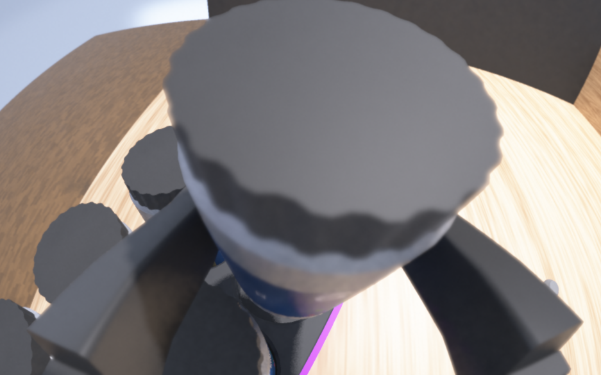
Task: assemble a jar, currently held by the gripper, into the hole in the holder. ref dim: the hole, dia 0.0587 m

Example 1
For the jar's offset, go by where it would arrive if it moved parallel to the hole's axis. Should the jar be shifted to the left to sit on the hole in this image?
Yes
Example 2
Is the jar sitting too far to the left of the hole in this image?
No
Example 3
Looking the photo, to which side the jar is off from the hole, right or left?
Right
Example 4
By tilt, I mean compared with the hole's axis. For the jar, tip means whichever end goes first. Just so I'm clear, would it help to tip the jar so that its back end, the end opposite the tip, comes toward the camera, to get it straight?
No
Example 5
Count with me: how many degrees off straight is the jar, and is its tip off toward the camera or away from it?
10 degrees, away from the camera.
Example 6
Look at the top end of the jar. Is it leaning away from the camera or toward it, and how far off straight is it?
Toward the camera, 10 degrees
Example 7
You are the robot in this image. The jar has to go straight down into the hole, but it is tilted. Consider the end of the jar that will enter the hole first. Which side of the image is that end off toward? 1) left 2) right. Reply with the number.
1
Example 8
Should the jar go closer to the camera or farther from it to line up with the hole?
Farther
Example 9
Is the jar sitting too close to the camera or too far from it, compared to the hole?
Too close
